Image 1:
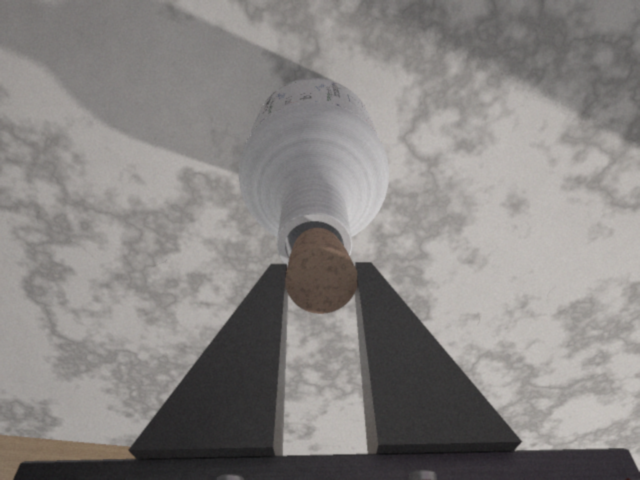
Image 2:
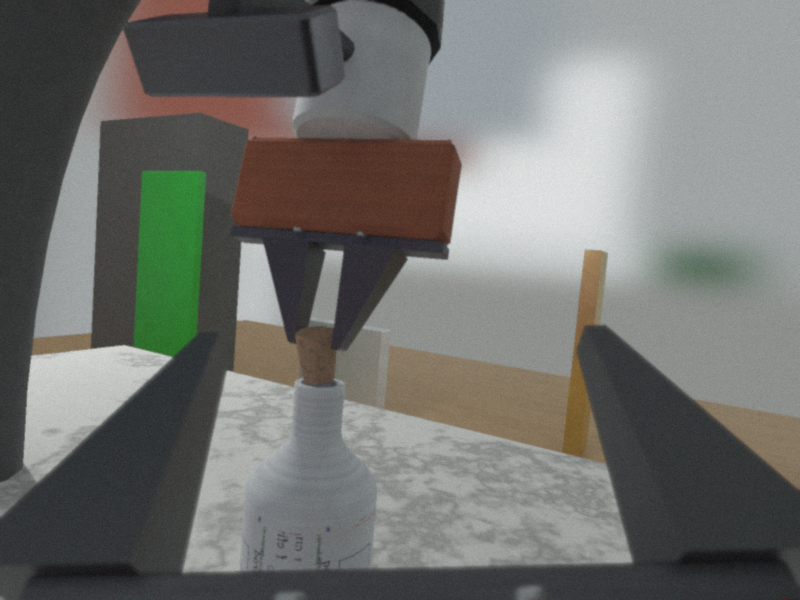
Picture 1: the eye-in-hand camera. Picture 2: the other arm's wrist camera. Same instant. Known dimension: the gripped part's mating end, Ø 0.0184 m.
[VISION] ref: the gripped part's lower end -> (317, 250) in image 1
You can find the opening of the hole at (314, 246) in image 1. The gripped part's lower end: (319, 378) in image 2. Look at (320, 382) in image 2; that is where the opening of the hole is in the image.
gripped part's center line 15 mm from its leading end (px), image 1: (319, 268)
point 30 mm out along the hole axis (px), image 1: (314, 307)
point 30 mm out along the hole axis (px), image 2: (324, 322)
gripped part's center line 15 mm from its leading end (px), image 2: (317, 350)
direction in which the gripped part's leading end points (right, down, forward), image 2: [0.03, 0.96, 0.27]
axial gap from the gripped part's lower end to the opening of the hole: 2 mm
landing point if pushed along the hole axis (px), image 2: (319, 382)
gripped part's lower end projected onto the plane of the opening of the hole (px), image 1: (317, 247)
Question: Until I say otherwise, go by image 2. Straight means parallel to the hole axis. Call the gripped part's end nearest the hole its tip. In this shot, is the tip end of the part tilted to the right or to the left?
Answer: It's tilted to the right.
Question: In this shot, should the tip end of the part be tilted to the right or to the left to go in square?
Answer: It should be tilted to the left.
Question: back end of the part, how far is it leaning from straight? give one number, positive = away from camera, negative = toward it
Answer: -11°
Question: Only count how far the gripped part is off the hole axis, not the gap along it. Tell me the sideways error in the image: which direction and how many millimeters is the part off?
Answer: Left, 1 mm
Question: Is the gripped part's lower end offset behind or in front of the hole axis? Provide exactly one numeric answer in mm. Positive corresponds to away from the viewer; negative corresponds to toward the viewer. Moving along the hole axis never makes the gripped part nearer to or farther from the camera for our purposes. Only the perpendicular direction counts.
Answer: 1
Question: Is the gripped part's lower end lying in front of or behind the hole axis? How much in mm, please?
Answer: 1 mm behind
